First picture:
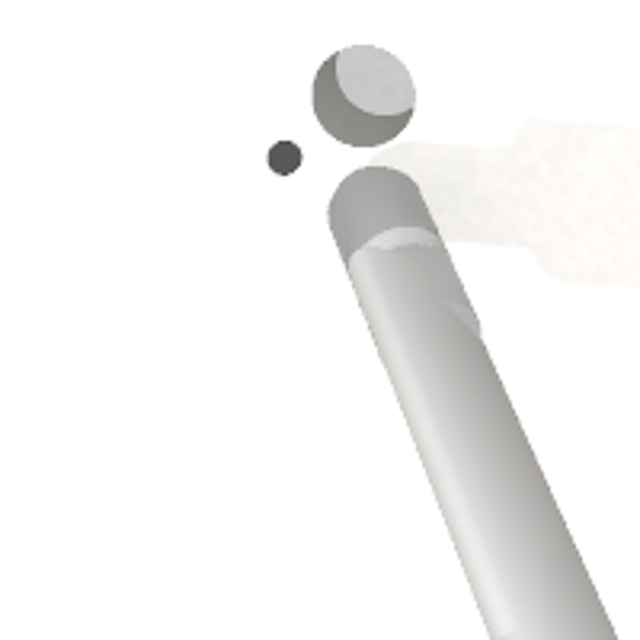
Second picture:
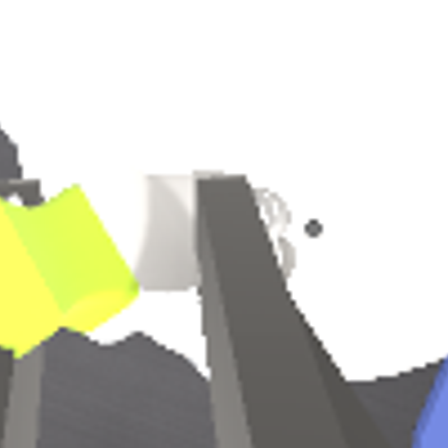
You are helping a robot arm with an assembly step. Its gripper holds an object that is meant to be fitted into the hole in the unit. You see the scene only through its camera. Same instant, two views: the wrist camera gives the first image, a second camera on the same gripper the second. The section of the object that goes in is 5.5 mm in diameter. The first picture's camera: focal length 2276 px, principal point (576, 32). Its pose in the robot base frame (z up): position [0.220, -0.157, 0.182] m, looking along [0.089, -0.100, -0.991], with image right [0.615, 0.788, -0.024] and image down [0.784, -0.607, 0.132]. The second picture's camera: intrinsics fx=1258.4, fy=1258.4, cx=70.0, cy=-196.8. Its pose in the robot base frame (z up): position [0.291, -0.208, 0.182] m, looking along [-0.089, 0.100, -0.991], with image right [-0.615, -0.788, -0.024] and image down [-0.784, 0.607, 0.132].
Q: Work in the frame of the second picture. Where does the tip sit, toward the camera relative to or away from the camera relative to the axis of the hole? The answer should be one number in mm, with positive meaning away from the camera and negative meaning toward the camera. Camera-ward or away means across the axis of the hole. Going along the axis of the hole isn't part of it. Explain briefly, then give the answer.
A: Tip at (267, 214), hole at (269, 259)
Gap along the axis ≈ 1.2 mm
Pushed straight in, it lands at (266, 209)
Its miss has a component of 49.2 px toward the camera
Scale that way ≈ 8.82 px/mm
Offset = 49.2 / 8.82 = 5.6 mm
=> -5.6
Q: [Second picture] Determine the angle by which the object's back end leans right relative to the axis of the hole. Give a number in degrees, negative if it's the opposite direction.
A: -12
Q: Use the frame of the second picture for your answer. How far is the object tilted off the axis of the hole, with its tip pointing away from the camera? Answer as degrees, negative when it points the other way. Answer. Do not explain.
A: 27
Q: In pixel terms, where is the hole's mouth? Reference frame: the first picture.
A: (363, 96)
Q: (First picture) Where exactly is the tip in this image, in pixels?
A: (370, 197)
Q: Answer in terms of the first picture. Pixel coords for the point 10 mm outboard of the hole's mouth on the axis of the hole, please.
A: (341, 126)
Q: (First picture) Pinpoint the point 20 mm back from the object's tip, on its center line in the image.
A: (461, 414)
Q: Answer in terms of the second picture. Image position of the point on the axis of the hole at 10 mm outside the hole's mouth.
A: (282, 308)
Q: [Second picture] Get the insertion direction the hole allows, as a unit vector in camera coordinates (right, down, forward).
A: [0.02, -0.13, 0.99]
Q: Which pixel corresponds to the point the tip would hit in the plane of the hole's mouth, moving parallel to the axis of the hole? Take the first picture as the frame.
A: (372, 193)
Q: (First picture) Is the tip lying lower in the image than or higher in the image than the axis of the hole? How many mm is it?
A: 5.7 mm lower
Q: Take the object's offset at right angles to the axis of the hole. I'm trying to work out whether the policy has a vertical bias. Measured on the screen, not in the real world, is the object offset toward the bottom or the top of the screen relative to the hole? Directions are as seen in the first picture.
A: Bottom
